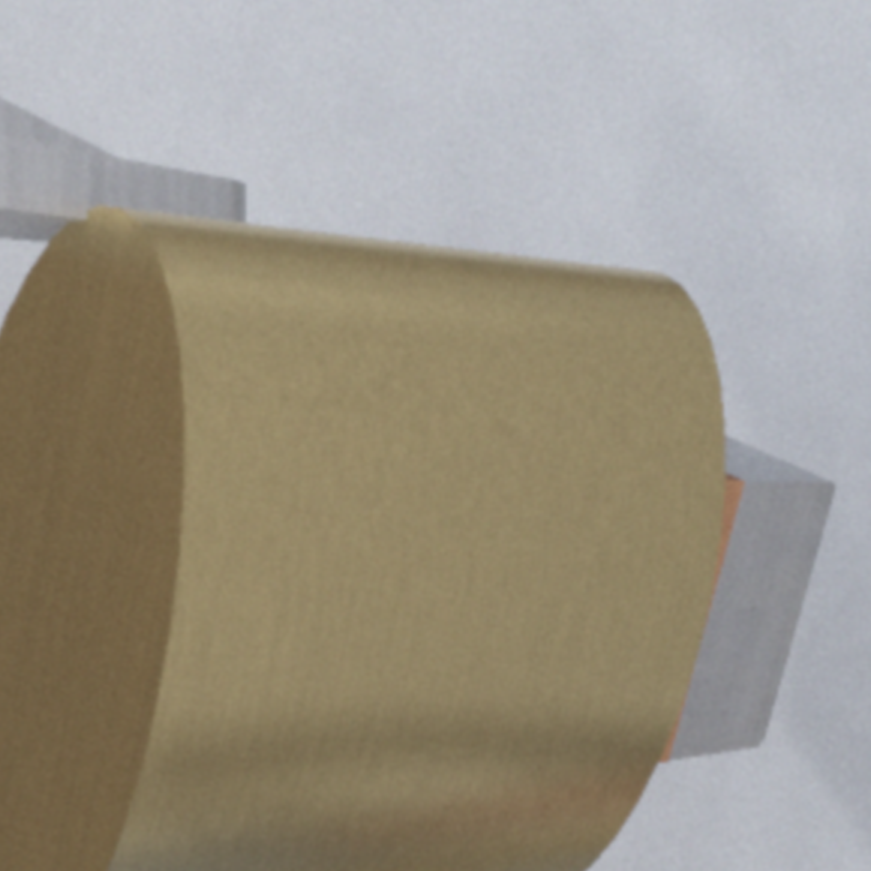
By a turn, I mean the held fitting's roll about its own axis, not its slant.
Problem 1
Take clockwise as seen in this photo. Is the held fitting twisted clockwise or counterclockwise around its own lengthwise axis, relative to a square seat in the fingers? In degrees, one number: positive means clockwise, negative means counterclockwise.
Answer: 19
